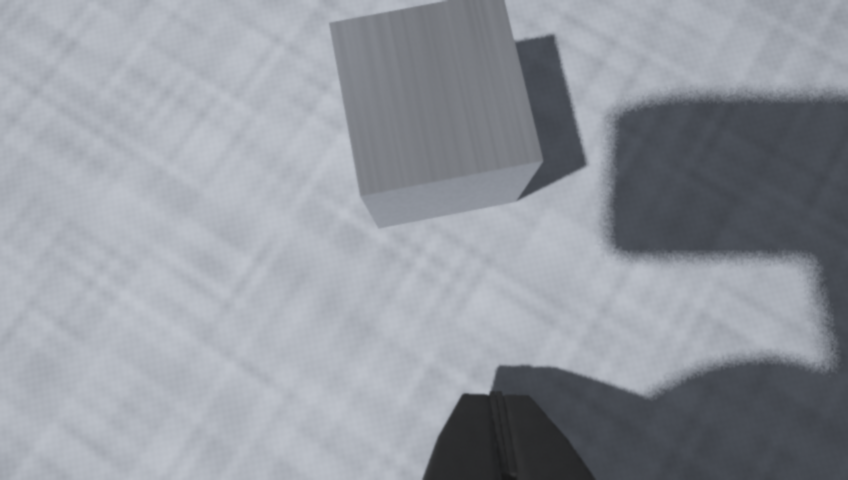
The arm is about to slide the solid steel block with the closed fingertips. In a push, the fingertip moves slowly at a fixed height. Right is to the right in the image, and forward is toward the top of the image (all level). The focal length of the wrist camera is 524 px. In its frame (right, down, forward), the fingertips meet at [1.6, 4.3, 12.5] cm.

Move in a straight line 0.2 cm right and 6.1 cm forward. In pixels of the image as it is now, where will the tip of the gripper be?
[497, 173]

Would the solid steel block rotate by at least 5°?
Yes.

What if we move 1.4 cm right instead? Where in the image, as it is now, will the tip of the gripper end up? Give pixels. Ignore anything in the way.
[552, 421]

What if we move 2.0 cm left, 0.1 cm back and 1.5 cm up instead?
[407, 439]
